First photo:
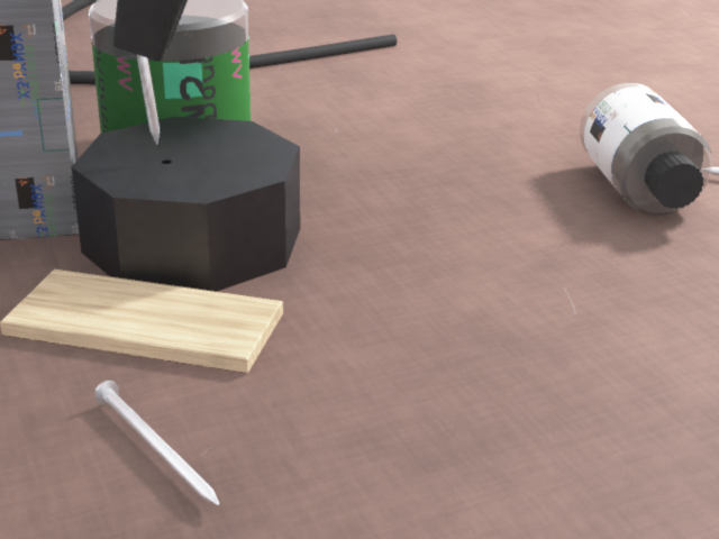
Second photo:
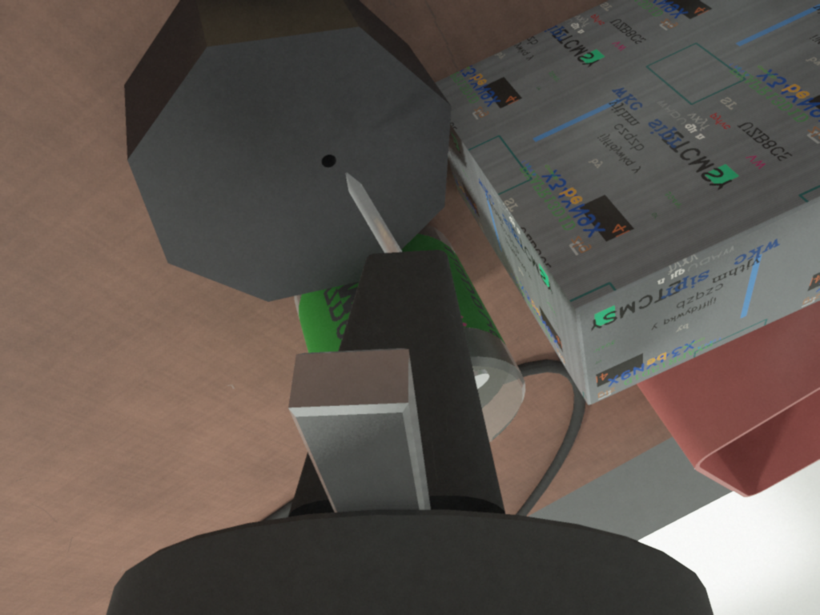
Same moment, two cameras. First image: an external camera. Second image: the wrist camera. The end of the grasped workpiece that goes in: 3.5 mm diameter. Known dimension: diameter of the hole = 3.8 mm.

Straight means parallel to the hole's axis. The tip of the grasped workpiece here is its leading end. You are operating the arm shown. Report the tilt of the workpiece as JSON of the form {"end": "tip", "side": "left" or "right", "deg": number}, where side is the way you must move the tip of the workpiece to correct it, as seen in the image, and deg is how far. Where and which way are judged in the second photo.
{"end": "tip", "side": "right", "deg": 5.9}
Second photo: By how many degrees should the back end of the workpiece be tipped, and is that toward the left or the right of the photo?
5.9°, toward the left.
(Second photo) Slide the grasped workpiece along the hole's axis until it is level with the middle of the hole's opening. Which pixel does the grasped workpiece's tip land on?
(340, 157)
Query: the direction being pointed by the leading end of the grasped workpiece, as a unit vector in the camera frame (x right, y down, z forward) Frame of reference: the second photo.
[-0.44, -0.77, 0.46]
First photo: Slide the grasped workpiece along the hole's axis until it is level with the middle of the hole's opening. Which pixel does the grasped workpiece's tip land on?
(158, 161)
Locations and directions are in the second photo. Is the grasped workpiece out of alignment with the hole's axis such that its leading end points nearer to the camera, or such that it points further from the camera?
Nearer
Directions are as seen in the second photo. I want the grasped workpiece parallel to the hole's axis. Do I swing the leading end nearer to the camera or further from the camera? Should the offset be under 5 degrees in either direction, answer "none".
Further
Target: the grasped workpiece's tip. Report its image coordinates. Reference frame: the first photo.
(157, 144)
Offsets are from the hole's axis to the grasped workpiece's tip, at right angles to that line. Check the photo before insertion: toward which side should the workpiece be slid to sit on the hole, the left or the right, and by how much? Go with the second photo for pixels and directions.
The left, 2.8 mm
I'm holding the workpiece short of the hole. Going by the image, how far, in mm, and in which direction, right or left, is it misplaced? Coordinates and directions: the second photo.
2.8 mm, right
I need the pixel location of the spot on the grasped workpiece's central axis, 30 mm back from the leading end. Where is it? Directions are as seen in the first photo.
(142, 59)
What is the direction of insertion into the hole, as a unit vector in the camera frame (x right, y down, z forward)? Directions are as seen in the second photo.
[-0.31, -0.71, 0.63]
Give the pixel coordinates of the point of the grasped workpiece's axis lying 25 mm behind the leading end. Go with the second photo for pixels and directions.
(391, 248)
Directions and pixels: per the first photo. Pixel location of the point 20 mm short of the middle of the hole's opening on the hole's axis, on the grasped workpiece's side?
(162, 108)
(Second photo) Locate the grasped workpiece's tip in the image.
(346, 173)
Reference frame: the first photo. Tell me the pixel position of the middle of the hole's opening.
(166, 161)
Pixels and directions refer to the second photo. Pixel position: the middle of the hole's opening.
(328, 161)
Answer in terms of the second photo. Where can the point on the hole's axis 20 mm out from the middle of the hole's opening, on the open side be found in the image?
(349, 210)
